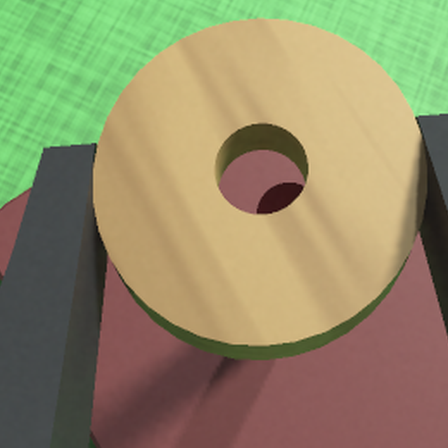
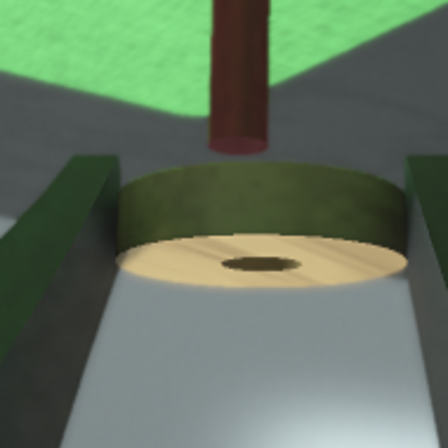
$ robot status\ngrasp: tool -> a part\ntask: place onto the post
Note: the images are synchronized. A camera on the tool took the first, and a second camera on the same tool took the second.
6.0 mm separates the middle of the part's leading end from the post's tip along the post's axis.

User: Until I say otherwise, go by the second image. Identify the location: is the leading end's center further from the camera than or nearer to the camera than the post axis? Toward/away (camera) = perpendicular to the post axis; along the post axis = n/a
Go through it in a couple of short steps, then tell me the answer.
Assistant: The second image: leading end at (262, 197), post at (238, 146)
The first image: leading end at (262, 192), post at (288, 214)
Let g be the gap along the axis, d the offset away from the second image's camera, and s the offset to the right in the second image
s ≈ 3.0 mm
In the second image it looks 6.0 mm out along the axis: 0.95 g + 0.31 d = 6.0
In the first image it looks 2.0 mm out along the axis: 0.24 g + 0.96 d - 0.13 s = 2.0
Solving: g = 6.0 mm, d = 1.0 mm
=> Further
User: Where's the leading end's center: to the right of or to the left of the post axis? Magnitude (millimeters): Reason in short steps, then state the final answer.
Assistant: Leading end at (262, 197), post at (238, 146)
Gap along the axis ≈ 6.0 mm
Pushed straight on, it lands at (263, 149)
Its miss has a component of 25.1 px to the right
Scale that way ≈ 8.33 px/mm
Offset = 25.1 / 8.33 = 3.0 mm
=> Right, 3.0 mm
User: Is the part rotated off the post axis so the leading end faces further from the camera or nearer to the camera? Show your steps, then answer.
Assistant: Leading end at (262, 197)
10 mm back along its center line: (261, 280)
If it were straight, that would be at (261, 279)
The difference has a component of 0.8 px further from the camera
At about 1.83 px/mm, that's 0.8 / 1.83 = 0.4 mm
Its rear end leans asin(0.4 / 10) = 2° that way, so its leading end points nearer to the camera
=> Nearer
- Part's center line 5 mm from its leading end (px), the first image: (261, 177)
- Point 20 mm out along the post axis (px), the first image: (293, 163)
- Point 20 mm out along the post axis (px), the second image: (234, 311)
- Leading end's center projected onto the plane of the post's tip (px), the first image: (262, 206)
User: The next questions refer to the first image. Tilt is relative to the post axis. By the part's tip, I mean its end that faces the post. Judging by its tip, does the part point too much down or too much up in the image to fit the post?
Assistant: down
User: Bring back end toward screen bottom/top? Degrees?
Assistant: Toward screen bottom, 2°
